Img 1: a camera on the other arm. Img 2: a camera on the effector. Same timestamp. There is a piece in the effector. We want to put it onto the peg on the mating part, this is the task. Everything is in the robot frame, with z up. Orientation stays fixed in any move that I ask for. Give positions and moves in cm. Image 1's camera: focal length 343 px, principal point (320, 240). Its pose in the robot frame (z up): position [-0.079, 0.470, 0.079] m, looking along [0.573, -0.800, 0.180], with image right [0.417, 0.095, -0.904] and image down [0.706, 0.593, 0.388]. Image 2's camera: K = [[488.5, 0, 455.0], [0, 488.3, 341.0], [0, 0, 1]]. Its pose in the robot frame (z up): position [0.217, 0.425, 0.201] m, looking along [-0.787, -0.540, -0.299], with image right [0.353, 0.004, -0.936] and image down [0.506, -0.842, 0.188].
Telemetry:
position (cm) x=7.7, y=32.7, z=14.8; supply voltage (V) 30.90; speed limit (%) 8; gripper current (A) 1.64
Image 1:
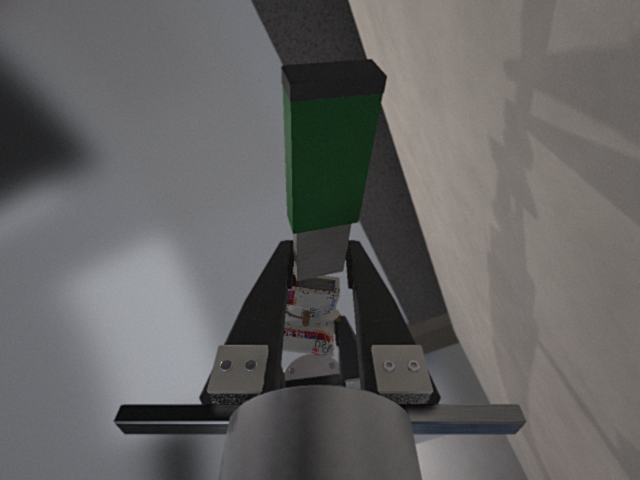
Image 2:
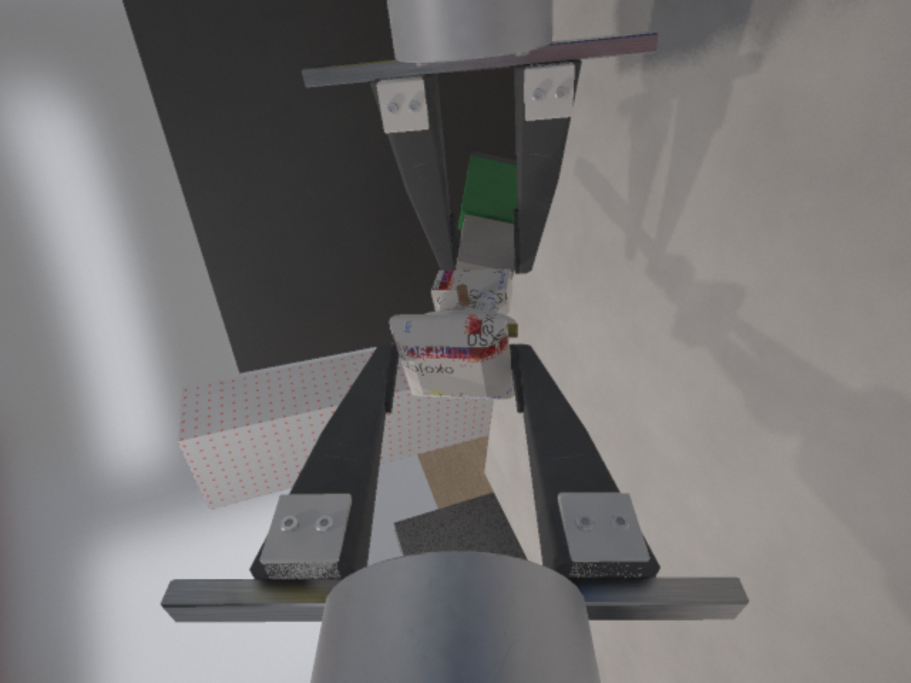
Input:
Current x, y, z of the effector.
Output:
x=7.7, y=32.7, z=14.8

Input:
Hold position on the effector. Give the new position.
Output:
x=7.7, y=32.7, z=14.8

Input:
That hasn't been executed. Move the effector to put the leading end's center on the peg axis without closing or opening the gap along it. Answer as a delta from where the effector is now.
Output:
x=0.1, y=-0.2, z=-0.3
